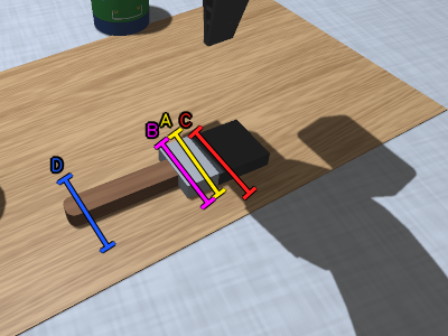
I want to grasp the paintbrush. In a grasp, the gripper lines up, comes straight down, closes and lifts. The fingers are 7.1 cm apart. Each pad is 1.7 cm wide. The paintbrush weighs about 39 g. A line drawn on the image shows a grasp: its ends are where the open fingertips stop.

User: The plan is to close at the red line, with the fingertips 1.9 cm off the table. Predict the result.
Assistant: The fingers miss it, and close on air.
